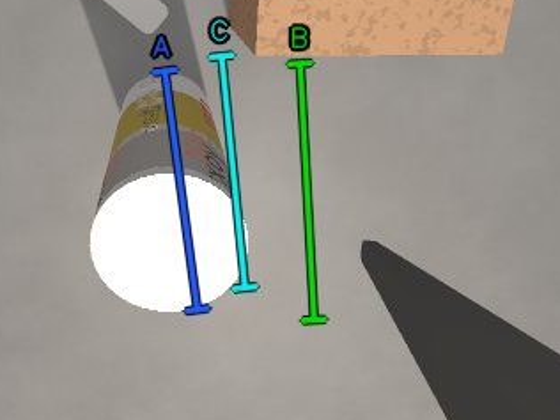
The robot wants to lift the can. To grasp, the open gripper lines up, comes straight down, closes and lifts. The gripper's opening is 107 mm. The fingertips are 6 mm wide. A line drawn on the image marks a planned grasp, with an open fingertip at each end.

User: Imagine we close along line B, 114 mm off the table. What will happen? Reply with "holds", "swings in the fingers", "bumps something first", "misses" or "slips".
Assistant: misses
